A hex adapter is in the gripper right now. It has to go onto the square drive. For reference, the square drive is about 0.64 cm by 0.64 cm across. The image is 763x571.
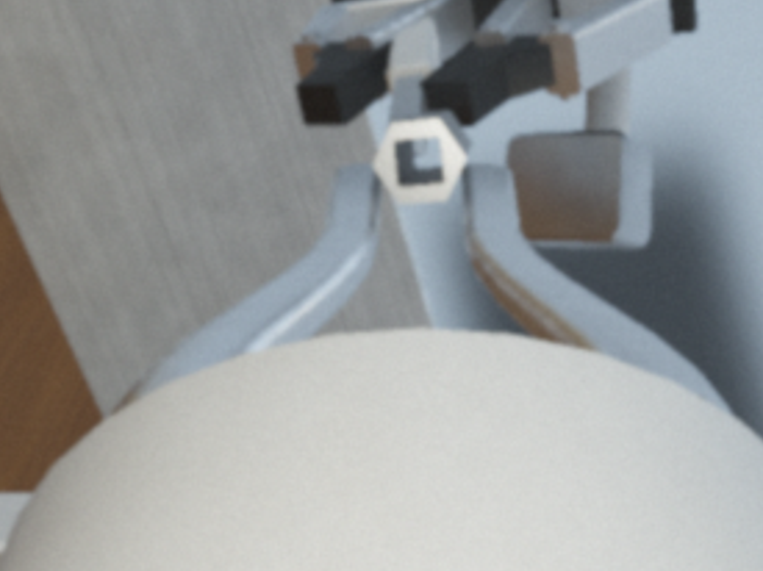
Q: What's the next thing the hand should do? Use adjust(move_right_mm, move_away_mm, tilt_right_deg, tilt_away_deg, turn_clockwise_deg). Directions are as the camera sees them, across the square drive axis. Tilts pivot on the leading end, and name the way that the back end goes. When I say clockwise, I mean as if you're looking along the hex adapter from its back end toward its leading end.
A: adjust(-4.7, 4.7, 4, 18, -4)
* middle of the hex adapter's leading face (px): (433, 146)
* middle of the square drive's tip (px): (406, 145)
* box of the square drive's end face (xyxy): [389, 129, 423, 160]
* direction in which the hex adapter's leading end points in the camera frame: [0.08, -0.09, 0.99]
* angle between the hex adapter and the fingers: 25 degrees
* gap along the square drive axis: 11.6 mm
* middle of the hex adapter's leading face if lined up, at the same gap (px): (404, 170)
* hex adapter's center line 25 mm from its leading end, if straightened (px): (431, 211)
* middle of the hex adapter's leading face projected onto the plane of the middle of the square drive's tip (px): (434, 122)
